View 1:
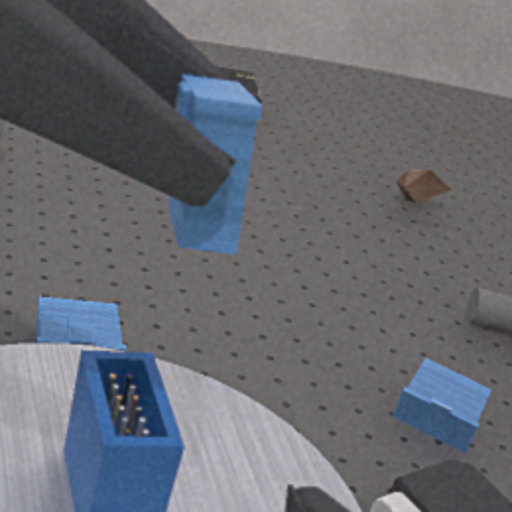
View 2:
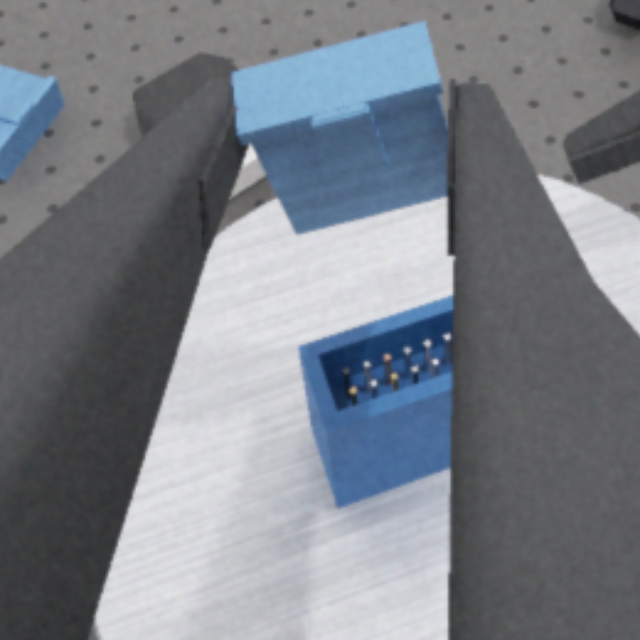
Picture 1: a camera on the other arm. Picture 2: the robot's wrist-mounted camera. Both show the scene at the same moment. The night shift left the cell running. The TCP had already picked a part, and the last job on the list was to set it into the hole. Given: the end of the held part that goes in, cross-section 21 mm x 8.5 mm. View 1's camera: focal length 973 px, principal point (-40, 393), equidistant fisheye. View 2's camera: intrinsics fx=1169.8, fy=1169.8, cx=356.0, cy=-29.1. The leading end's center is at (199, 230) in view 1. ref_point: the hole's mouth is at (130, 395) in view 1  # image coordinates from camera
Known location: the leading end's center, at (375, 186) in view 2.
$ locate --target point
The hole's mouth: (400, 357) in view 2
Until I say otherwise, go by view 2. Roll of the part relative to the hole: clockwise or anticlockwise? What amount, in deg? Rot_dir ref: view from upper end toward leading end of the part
11° clockwise

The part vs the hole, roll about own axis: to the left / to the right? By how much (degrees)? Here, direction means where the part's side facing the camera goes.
11° left

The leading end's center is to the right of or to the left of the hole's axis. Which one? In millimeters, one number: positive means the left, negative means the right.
2

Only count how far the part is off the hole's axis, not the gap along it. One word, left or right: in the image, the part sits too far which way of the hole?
left

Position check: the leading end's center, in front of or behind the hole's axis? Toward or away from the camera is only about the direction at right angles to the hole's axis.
behind

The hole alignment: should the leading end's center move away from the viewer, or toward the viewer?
toward

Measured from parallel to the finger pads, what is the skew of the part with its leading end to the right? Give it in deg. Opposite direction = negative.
10

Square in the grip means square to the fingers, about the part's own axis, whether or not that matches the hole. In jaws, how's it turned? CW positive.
-12°

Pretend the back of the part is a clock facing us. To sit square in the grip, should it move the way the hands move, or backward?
It should move the way the hands move, 12°.

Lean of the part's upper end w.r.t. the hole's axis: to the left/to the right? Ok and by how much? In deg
10° left

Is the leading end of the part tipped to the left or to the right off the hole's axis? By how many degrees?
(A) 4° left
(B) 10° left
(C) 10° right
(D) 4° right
C
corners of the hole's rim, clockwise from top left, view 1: (95, 357), (143, 359), (168, 437), (115, 436)
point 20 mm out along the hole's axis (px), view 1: (152, 294)
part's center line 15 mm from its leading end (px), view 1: (213, 134)
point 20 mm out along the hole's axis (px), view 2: (396, 275)
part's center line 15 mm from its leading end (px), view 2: (347, 114)
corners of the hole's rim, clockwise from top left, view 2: (317, 354), (460, 306), (485, 360), (337, 411)
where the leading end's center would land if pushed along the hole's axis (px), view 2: (384, 324)
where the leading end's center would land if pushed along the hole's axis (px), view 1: (161, 395)

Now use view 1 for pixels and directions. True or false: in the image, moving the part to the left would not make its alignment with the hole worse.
True

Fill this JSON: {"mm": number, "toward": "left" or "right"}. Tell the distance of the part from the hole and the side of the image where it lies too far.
{"mm": 5, "toward": "right"}
